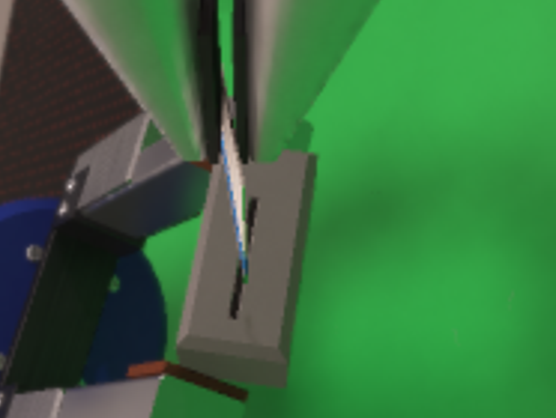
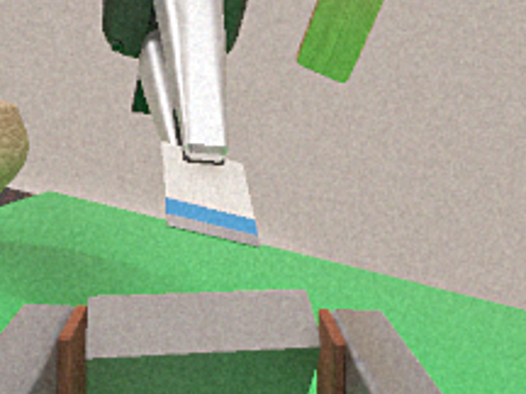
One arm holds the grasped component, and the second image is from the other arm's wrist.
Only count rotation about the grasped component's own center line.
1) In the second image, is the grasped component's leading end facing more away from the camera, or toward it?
toward

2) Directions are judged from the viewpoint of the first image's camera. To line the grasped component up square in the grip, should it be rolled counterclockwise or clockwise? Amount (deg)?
clockwise, 11 deg
